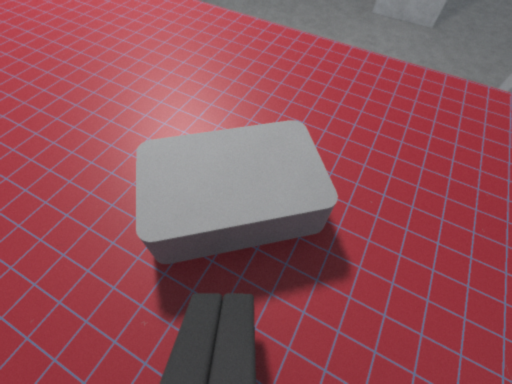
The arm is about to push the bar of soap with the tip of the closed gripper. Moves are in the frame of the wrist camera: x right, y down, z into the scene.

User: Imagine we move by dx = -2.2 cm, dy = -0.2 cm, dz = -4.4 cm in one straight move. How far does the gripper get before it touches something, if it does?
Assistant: All the way

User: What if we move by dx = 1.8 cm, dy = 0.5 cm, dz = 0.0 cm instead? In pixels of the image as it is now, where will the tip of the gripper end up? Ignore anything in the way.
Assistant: (265, 317)

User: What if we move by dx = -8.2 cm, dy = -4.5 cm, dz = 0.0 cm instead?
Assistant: (27, 199)
